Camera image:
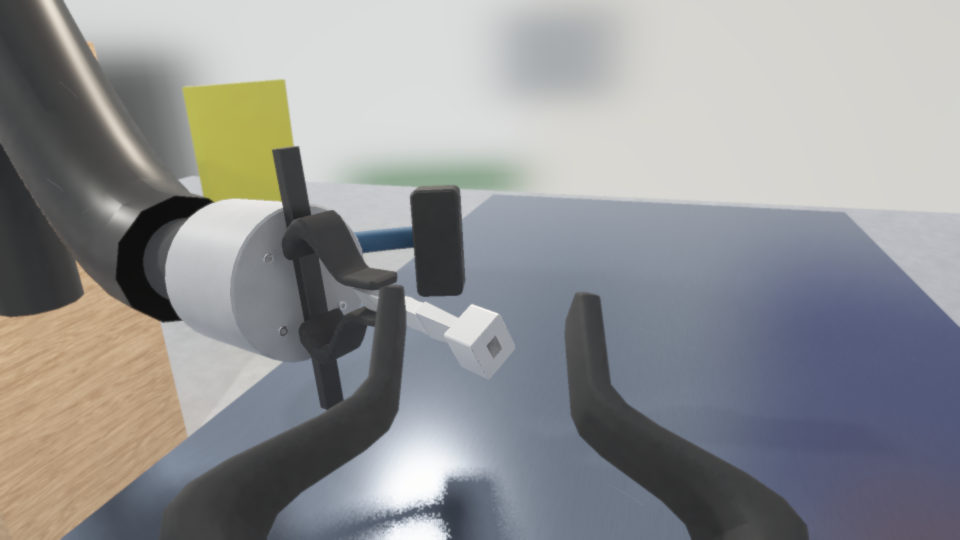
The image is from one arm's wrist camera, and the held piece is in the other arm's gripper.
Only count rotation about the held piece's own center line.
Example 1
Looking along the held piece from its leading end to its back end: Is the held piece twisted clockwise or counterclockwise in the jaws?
Counterclockwise

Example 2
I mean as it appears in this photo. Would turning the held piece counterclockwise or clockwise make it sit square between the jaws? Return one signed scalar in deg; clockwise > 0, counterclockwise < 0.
+26

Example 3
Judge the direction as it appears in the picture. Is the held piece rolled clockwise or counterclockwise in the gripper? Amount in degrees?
Counterclockwise, 26 deg
